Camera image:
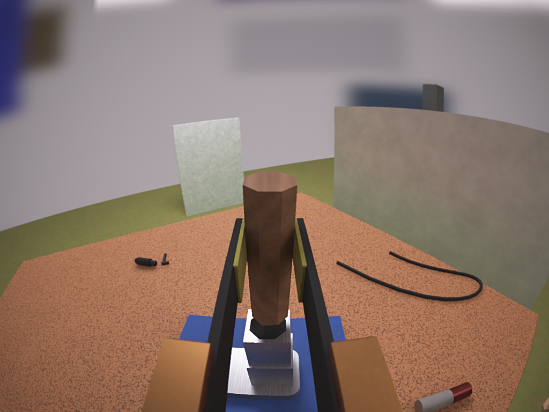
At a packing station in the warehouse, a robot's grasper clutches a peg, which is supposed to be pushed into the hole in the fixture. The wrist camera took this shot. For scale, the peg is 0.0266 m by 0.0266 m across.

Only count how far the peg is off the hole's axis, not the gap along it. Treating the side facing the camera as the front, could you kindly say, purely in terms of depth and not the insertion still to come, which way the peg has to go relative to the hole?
Toward the front

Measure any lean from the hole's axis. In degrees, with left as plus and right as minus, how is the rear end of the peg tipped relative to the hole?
-3°

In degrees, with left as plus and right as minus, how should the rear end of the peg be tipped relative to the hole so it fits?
+3°

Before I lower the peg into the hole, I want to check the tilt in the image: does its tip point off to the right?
No

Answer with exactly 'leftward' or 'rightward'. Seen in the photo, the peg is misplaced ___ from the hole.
rightward

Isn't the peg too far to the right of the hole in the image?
Yes

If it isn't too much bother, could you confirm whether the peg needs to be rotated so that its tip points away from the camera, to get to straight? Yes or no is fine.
No
